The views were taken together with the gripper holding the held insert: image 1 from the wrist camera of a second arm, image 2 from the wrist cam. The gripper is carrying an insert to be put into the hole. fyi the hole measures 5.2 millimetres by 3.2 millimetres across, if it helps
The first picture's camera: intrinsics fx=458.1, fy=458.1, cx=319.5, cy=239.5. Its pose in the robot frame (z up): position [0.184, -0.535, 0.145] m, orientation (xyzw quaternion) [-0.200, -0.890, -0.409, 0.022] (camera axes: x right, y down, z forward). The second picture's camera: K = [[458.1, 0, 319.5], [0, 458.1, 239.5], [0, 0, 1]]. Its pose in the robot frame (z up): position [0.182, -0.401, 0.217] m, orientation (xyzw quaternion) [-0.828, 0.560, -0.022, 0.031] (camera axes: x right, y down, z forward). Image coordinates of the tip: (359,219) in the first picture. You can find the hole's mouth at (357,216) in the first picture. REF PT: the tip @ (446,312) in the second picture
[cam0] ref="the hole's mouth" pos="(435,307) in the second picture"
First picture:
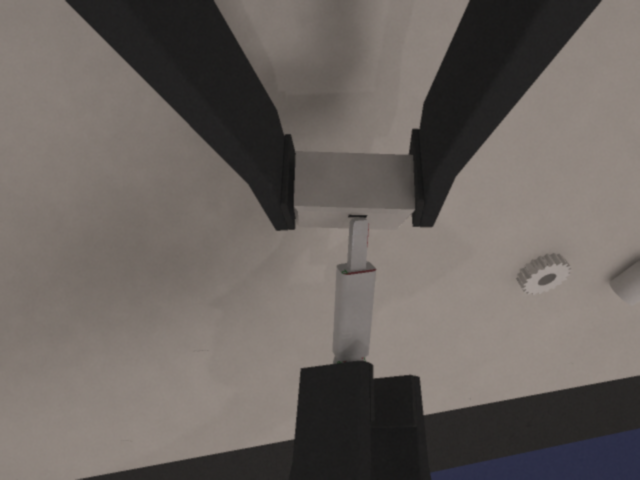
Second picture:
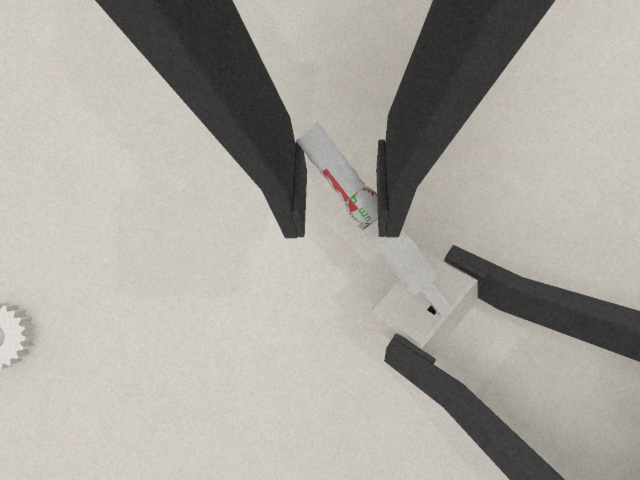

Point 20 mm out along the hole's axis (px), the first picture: (356,288)
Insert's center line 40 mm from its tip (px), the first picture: (351,343)
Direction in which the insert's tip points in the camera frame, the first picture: [0.03, -0.91, -0.40]
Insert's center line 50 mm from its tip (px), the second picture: (359,200)
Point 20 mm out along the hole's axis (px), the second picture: (430,278)
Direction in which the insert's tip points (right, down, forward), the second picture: [0.61, 0.72, 0.33]
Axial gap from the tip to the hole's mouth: 1.9 mm
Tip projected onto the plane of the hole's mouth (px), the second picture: (446,314)
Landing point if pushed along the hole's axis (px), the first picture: (359,212)
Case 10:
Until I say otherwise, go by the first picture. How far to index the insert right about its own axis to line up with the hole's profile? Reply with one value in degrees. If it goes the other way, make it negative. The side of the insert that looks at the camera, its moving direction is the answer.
-18.6
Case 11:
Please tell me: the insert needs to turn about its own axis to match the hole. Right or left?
Left
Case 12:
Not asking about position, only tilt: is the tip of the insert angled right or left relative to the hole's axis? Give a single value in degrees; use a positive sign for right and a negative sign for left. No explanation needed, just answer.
+2.9
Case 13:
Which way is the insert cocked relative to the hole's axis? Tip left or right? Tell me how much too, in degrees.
Right, 2.9°
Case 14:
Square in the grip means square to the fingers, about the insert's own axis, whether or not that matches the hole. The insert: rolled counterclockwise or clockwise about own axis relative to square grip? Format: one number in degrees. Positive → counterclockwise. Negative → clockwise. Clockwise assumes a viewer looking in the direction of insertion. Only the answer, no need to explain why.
+17.8
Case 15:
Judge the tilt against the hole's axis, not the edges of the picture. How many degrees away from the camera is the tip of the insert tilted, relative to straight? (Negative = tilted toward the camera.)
-34.1°
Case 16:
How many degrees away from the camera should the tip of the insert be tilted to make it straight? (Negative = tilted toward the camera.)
34.1°
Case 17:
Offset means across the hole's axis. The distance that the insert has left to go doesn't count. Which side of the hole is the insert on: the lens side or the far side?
the lens side
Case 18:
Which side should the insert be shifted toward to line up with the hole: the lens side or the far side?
the far side
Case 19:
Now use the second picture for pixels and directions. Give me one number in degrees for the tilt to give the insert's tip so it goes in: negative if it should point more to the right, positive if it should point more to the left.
+24.8°
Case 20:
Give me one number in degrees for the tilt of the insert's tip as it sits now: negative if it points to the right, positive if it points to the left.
-24.8°
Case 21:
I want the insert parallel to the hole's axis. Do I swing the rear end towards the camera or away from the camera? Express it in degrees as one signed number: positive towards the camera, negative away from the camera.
+24.4
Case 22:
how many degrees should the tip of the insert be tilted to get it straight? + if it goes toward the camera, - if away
-24.4°
